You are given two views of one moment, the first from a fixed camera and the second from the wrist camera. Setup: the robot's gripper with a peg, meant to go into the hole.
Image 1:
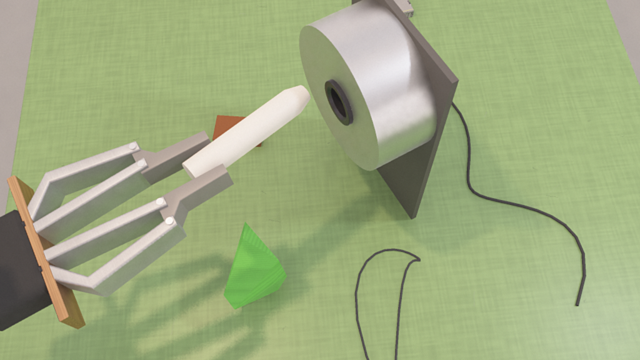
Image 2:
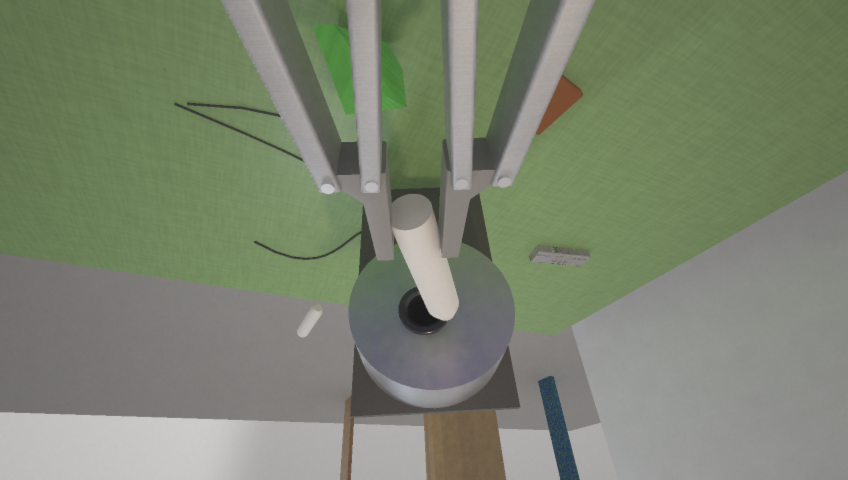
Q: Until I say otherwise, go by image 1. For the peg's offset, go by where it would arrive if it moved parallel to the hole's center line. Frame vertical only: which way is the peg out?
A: Toward the top
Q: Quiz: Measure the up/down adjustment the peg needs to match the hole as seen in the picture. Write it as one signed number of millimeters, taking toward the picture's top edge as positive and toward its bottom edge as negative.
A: -16.8 mm
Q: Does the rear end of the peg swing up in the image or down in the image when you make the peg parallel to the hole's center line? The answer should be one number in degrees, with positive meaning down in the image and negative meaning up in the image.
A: -10
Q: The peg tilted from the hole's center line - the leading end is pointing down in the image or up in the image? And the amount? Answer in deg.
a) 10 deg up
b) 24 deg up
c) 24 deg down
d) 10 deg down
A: a
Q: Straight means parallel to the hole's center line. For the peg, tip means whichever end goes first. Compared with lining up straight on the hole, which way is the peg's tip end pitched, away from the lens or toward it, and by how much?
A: Away from the lens, 6°
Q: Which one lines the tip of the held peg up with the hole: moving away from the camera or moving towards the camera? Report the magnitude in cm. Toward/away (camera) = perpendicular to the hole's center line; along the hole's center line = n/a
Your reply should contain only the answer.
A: away, 0.37 cm
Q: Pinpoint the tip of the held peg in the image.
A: [305, 92]
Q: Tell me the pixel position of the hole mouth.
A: [336, 103]
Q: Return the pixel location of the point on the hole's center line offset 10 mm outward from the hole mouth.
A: [324, 109]
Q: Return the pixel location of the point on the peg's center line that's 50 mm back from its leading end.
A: [248, 133]
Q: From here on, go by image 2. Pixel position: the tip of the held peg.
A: [445, 311]
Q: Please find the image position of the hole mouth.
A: [424, 308]
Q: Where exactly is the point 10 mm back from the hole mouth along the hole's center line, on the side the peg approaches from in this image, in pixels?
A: [424, 301]
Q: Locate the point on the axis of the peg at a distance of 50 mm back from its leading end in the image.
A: [430, 270]
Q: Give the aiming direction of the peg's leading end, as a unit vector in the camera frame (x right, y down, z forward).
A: [0.20, 0.58, 0.79]
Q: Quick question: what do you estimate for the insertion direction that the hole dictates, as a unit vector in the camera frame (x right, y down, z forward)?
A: [0.00, 0.60, 0.80]
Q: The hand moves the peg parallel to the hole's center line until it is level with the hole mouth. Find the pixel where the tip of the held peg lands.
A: [444, 323]
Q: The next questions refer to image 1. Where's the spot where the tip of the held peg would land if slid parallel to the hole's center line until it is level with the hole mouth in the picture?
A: [327, 81]
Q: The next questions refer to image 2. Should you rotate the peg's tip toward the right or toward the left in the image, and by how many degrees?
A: Toward the left, 12°
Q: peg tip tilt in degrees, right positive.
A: 12
